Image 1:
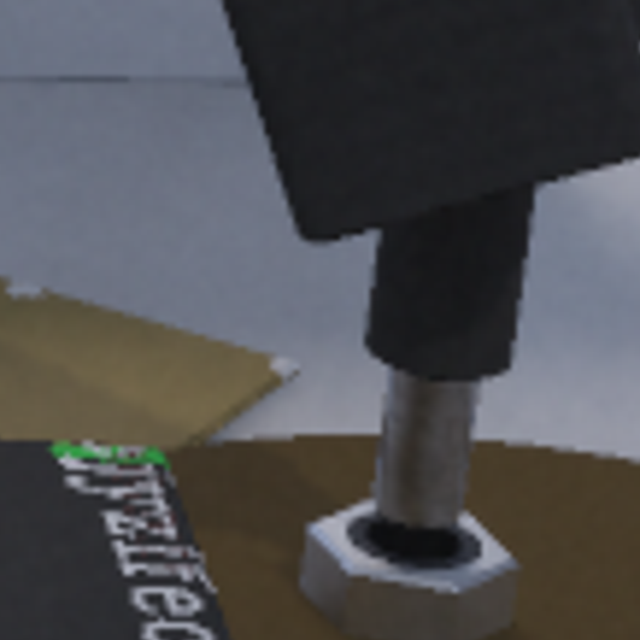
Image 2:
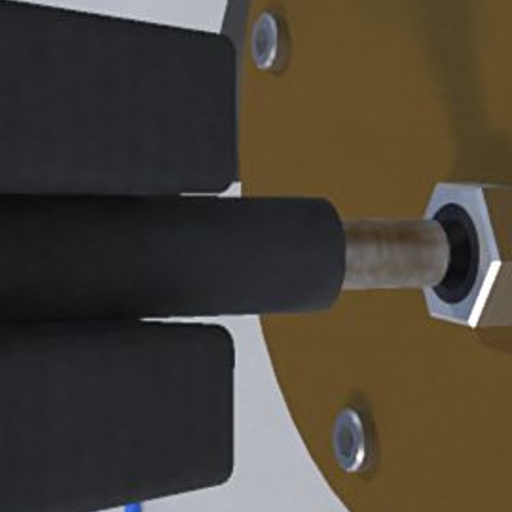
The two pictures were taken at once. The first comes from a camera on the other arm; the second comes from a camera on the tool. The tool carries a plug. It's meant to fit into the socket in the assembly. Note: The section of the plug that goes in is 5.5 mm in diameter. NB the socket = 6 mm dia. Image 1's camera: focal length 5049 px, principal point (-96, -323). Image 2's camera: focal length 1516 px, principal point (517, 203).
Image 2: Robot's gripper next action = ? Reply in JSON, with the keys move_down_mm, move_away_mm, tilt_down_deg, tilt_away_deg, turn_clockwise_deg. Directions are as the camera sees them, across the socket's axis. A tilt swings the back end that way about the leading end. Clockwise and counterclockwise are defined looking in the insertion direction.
{"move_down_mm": 0.1, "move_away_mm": 0.1, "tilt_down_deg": 0, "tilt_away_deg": 0, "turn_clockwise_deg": 0}
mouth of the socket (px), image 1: (414, 540)
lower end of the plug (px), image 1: (414, 520)
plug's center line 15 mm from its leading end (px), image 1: (446, 289)
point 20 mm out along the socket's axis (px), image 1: (456, 231)
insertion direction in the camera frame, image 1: [-0.10, 0.96, 0.25]
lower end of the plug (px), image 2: (438, 252)
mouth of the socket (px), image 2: (451, 253)
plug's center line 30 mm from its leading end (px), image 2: (76, 257)
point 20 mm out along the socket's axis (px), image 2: (225, 255)
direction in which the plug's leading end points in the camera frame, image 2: [0.82, 0.01, 0.58]
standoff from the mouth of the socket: 1.3 mm
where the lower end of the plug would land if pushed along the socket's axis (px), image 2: (452, 252)
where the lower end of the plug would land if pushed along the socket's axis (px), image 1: (412, 540)
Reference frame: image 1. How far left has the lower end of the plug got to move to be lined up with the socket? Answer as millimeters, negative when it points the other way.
-0.1
